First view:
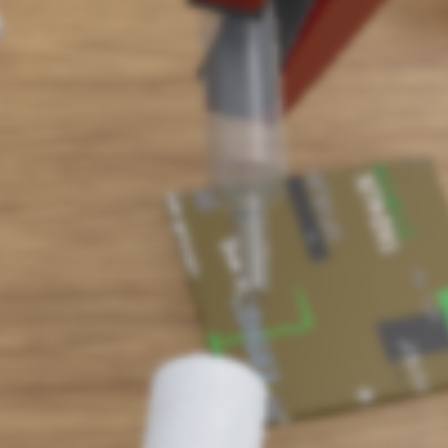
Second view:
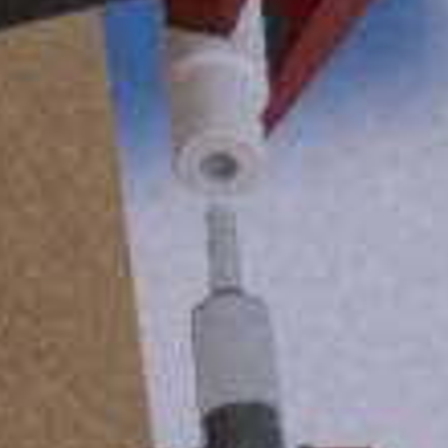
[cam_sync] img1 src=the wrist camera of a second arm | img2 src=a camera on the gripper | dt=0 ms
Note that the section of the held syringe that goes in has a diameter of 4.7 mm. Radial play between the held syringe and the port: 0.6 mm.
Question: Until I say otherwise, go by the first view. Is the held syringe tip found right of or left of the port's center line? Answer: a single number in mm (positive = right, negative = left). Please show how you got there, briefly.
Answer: Leading end at (254, 295), port at (210, 384)
Gap along the axis ≈ 13.3 mm
Pushed straight in, it lands at (244, 387)
Its miss has a component of 34.6 px right
Scale that way ≈ 8.23 px/mm
Offset = 34.6 / 8.23 = 4.2 mm
Answer: 4.2
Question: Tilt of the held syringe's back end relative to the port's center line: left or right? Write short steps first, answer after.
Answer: Leading end at (254, 295)
30 mm back along its center line: (242, 107)
If it were straight, that would be at (273, 113)
The difference has a component of 31.9 px left
At about 7.36 px/mm, that's 31.9 / 7.36 = 4.3 mm
Its back end leans asin(4.3 / 30) = 8° that way, so its leading end points right
Answer: Left
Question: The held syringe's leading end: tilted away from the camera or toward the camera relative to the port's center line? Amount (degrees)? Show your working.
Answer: Leading end at (254, 295)
30 mm back along its center line: (242, 107)
If it were straight, that would be at (273, 113)
The difference has a component of 2.8 px toward the camera
At about 5.13 px/mm, that's 2.8 / 5.13 = 0.5 mm
Its back end leans asin(0.5 / 30) = 1° that way, so its leading end points away from the camera
Answer: Away, 1 degree
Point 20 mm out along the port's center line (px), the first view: (226, 250)
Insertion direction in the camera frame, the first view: [-0.07, 0.90, -0.43]
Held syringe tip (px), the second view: (219, 212)
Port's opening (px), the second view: (219, 167)
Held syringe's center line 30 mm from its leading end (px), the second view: (239, 403)
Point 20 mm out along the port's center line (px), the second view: (224, 268)
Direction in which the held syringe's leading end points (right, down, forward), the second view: [-0.14, -0.89, 0.43]
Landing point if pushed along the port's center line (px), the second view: (216, 146)
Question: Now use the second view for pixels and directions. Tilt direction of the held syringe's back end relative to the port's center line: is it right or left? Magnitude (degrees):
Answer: Right, 3 degrees
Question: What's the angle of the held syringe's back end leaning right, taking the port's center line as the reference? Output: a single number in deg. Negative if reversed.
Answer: 3
